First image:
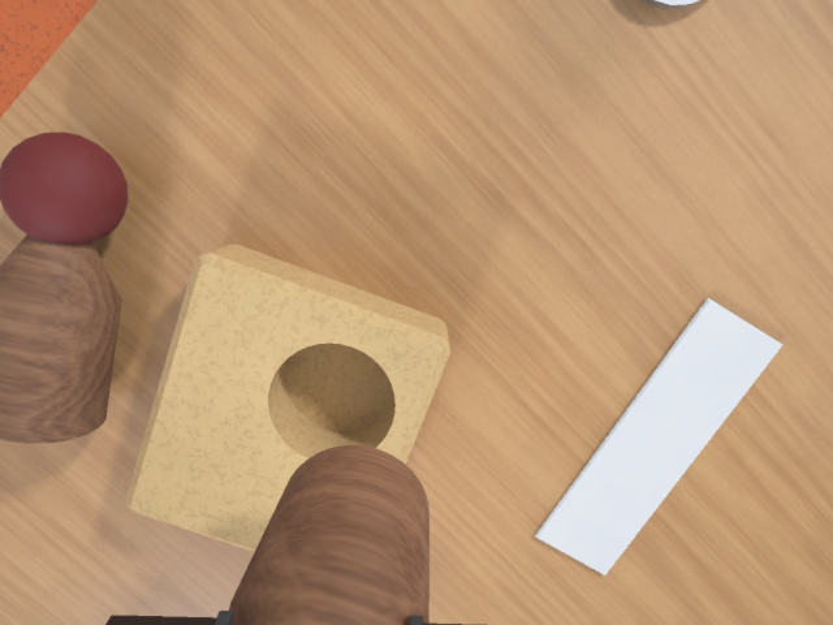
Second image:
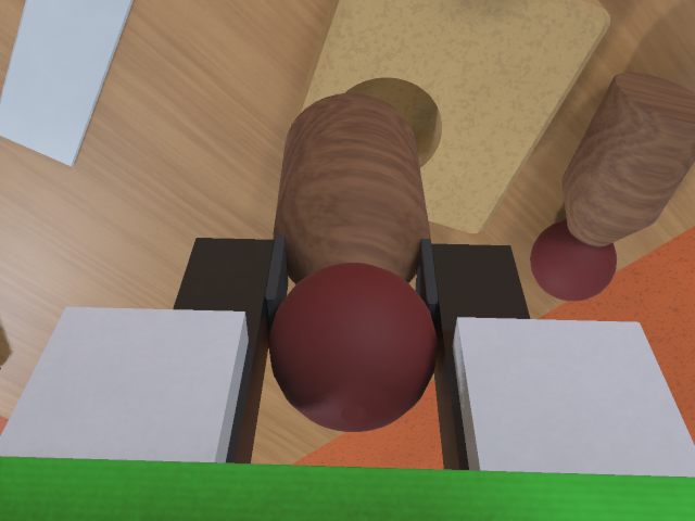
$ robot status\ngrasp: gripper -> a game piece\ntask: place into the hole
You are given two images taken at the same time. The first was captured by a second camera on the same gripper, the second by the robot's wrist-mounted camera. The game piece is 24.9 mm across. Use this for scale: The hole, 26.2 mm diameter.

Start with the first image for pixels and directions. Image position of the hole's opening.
(331,404)
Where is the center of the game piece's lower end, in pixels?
(355,512)
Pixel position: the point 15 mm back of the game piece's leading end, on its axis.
(342,569)
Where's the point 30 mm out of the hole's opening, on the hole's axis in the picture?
(303,476)
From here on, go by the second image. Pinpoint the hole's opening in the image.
(384,131)
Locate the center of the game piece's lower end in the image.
(350,152)
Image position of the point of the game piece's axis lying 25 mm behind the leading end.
(351,233)
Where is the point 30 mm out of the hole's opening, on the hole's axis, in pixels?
(389,208)
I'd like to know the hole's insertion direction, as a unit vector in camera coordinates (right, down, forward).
[0.02, -0.64, 0.77]
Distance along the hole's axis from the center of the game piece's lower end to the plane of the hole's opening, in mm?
24.8 mm
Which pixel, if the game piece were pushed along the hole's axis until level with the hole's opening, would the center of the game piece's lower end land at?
(351,93)
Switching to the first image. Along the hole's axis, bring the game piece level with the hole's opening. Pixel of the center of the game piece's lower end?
(368,447)
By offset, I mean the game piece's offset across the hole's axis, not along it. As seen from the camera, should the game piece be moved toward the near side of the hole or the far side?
near
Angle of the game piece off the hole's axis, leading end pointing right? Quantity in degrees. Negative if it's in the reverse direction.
1
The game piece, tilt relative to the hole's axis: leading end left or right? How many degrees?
1° right
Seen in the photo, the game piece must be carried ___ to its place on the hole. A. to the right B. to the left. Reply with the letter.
B
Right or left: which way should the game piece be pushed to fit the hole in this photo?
It should be pushed to the left.
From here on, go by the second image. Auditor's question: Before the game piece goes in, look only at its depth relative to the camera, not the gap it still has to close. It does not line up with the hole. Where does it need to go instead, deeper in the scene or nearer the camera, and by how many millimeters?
Deeper in the scene, 9.6 mm
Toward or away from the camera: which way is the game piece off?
Toward the camera
